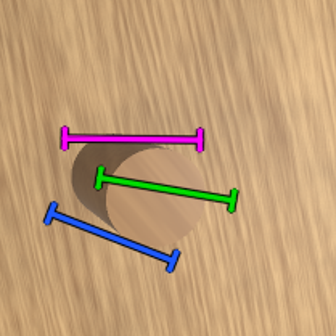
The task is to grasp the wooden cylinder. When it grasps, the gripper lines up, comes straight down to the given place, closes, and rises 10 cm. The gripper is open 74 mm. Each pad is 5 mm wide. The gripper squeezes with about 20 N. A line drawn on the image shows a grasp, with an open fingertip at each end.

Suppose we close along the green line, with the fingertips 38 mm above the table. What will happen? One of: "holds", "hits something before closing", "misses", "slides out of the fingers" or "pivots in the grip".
hits something before closing
